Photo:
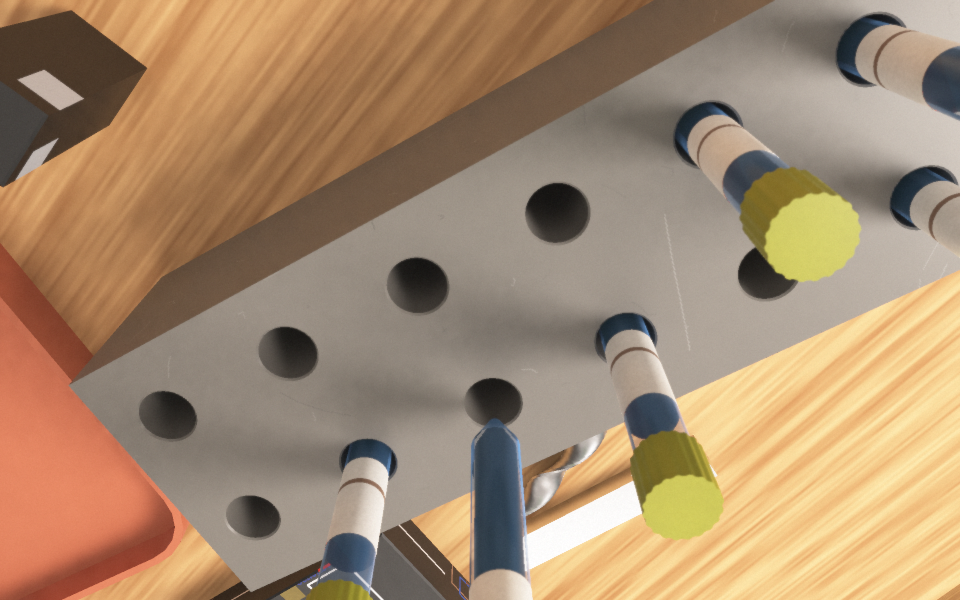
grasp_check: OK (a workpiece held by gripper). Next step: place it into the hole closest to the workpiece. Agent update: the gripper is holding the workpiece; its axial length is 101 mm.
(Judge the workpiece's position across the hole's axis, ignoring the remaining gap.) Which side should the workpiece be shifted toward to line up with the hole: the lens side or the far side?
the lens side
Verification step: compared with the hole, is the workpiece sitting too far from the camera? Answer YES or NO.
YES
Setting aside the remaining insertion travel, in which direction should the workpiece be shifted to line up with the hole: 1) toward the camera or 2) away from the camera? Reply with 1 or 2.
1
